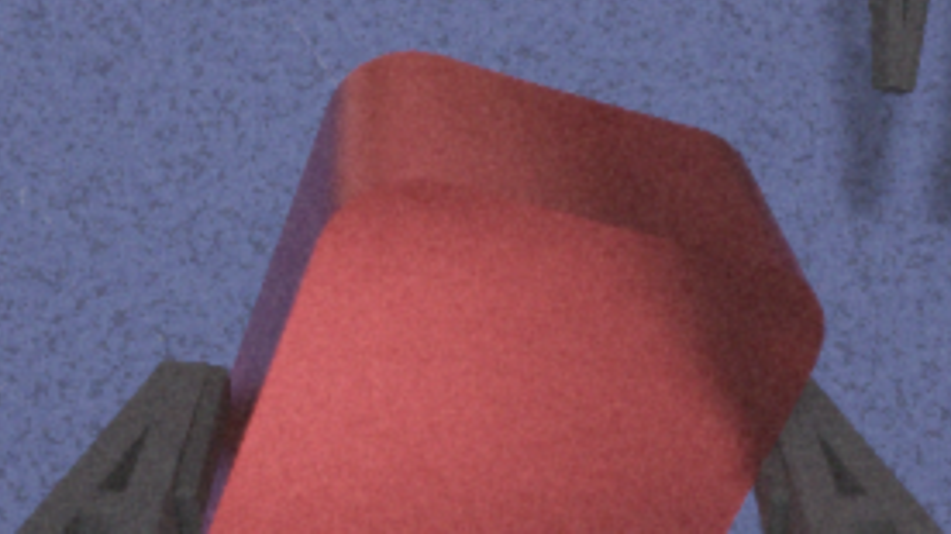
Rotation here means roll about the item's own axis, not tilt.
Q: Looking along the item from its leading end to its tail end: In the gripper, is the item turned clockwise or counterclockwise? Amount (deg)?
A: Counterclockwise, 19.1°
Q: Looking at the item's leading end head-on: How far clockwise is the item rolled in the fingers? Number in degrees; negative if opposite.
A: -19.1
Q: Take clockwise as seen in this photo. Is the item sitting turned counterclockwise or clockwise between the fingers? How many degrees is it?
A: Clockwise, 19.1°
